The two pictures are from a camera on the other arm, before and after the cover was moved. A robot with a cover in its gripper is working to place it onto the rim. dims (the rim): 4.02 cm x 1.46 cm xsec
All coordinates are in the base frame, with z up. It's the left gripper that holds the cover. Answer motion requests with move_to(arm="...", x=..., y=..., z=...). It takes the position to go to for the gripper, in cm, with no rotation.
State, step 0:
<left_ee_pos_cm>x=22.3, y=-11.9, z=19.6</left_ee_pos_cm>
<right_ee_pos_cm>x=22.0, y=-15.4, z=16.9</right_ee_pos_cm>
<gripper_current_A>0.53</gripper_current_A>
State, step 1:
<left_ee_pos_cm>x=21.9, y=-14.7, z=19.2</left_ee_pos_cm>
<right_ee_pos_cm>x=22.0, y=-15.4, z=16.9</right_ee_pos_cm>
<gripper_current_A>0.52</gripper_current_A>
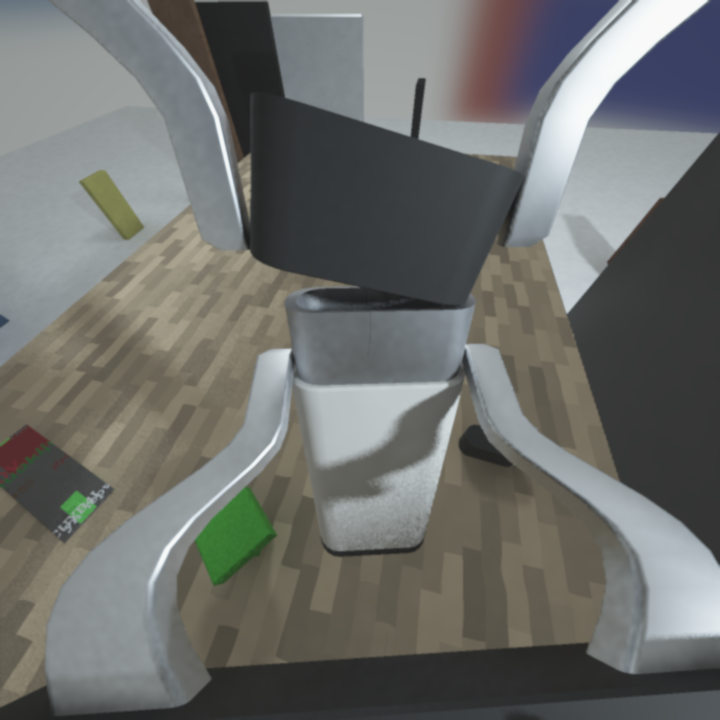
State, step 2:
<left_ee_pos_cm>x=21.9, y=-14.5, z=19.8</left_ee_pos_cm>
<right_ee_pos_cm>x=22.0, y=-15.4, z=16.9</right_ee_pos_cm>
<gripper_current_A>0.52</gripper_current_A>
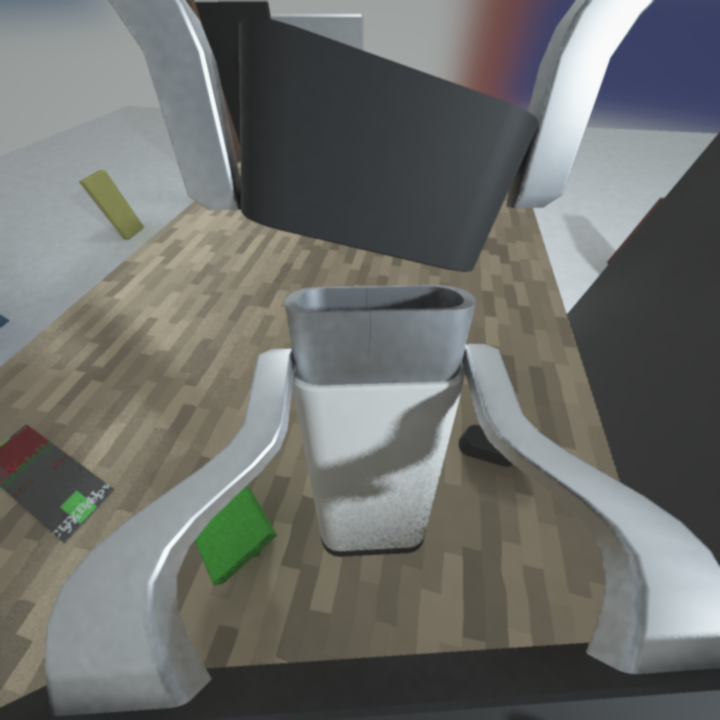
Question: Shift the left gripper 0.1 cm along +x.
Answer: move_to(arm="left", x=22.0, y=-14.5, z=19.8)
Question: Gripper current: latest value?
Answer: 0.52 A
